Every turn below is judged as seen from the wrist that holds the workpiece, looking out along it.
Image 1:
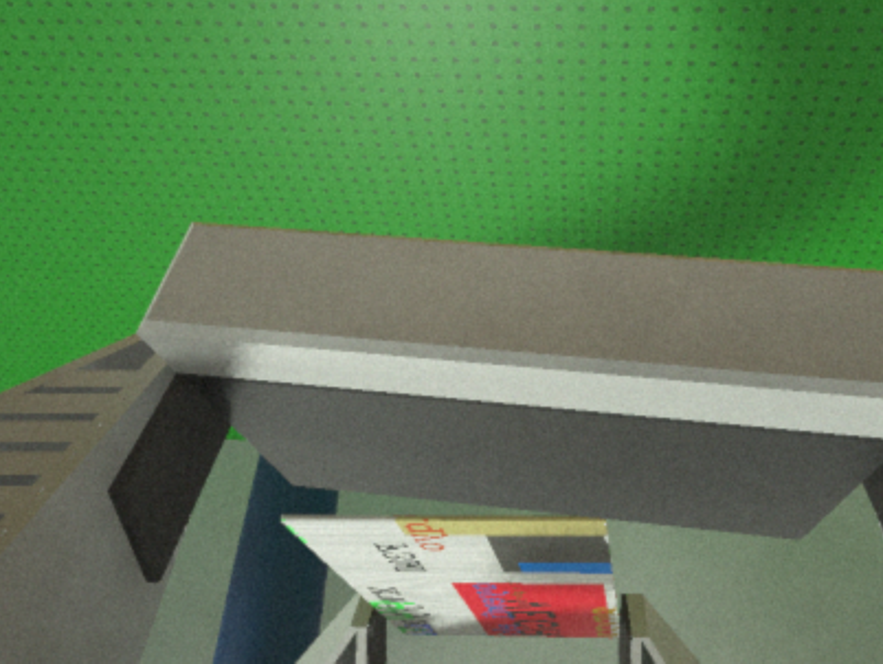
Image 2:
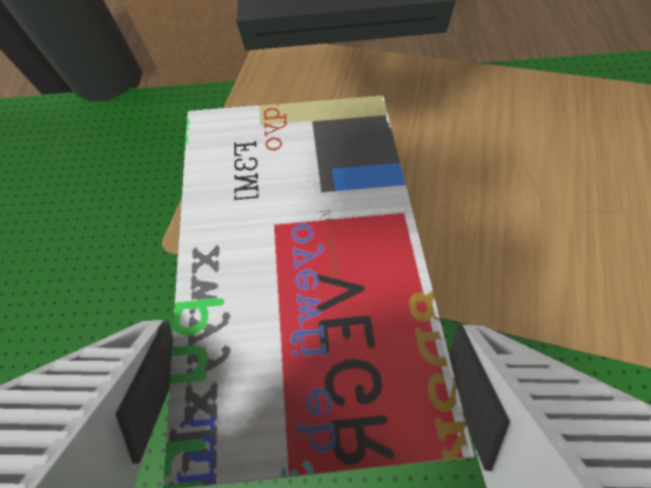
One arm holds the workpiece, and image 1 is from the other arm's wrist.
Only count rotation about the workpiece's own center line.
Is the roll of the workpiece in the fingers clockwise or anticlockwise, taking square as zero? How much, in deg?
0°
